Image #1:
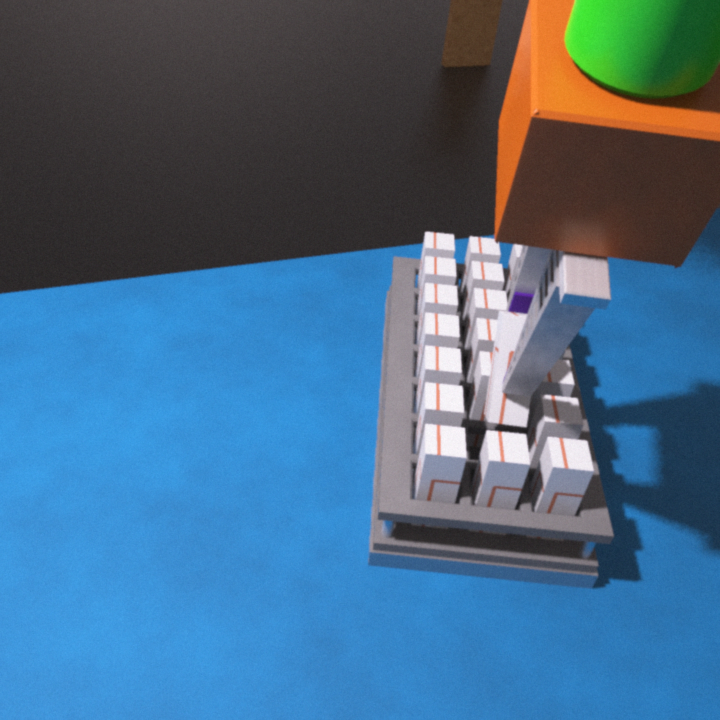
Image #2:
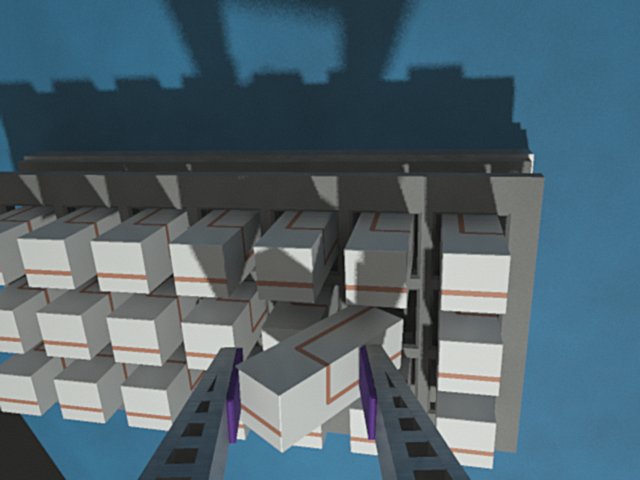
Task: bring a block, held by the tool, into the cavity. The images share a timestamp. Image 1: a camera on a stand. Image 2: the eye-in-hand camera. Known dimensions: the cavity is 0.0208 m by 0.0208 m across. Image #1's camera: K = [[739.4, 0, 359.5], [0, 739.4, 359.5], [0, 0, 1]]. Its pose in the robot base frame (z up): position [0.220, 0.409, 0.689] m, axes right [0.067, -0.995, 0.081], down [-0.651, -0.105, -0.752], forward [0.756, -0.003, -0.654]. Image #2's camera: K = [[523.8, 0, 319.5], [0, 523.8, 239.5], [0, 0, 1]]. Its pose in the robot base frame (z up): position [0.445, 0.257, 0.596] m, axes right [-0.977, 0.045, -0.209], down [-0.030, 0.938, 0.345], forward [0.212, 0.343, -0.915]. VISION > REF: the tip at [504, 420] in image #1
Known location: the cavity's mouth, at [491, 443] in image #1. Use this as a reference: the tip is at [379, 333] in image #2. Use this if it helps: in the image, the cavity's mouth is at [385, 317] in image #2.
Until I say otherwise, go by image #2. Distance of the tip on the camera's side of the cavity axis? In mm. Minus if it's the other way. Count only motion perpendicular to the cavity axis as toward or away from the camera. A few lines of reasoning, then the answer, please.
Image #2: tip at [379, 333], cavity at [385, 317]
Image #1: tip at [504, 420], cavity at [491, 443]
Let g be the gap along the axis, d the offset away from image #2's camera, and s the offset to the right in image #2
s ≈ -0.7 mm
In image #2 it looks 5.2 mm out along the axis: 0.49 g + 0.87 d = 5.2
In image #1 it looks 11.7 mm out along the axis: 0.7 g - 0.06 d - 0.71 s = 11.7
Solving: g = 15.8 mm, d = -2.9 mm
Final answer: 2.9

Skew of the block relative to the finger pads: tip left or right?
Right

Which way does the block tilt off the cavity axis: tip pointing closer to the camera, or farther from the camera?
Closer

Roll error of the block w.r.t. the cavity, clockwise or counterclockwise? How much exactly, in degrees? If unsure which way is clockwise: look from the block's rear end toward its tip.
Clockwise, 3 degrees

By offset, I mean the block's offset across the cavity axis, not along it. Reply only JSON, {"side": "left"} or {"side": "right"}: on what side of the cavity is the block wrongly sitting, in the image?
{"side": "left"}

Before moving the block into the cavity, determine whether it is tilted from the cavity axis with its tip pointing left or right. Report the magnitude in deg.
Right, 32 degrees

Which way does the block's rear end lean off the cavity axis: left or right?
Left
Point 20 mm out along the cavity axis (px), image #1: [500, 413]
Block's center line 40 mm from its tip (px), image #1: [517, 333]
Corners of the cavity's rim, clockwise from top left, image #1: [468, 425], [511, 429], [515, 462], [470, 458]
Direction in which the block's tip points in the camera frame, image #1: [-0.12, 0.98, 0.15]
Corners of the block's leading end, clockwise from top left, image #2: [359, 300], [403, 319], [400, 367], [358, 346]
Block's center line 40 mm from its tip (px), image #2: [283, 392]
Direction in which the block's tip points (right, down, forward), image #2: [0.70, -0.26, 0.67]
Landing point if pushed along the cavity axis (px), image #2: [384, 309]
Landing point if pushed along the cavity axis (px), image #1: [497, 444]

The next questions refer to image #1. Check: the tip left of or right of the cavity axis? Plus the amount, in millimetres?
Right, 2.7 mm
